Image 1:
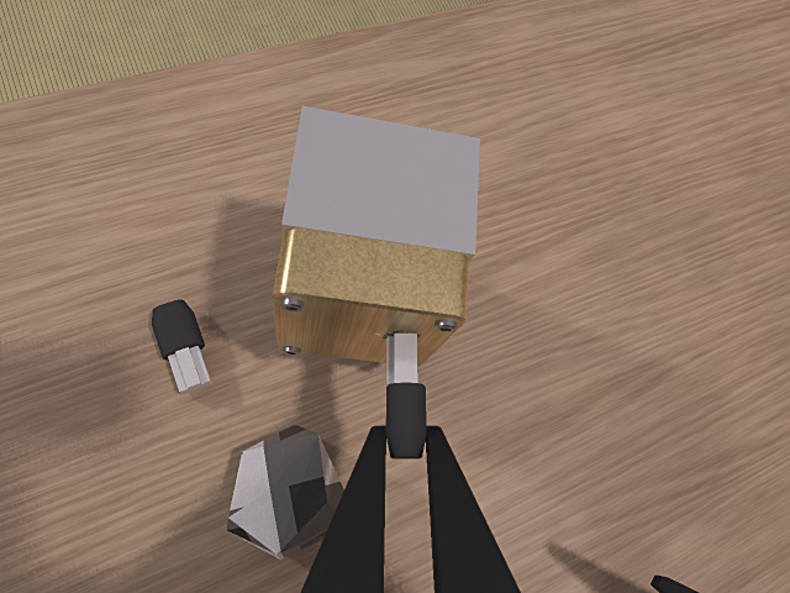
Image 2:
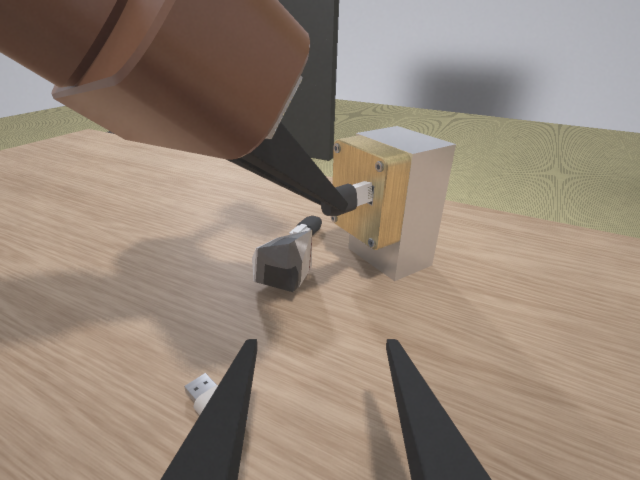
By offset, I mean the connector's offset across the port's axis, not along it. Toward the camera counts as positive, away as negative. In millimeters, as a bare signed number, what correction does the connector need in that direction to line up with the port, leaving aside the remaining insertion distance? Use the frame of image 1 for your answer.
-2.2
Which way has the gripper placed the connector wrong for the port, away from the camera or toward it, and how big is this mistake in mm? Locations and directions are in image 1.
Toward the camera, 2.2 mm.
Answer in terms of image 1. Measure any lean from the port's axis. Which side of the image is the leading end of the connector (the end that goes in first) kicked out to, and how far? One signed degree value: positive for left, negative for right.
5°
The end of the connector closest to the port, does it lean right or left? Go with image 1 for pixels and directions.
It leans left.
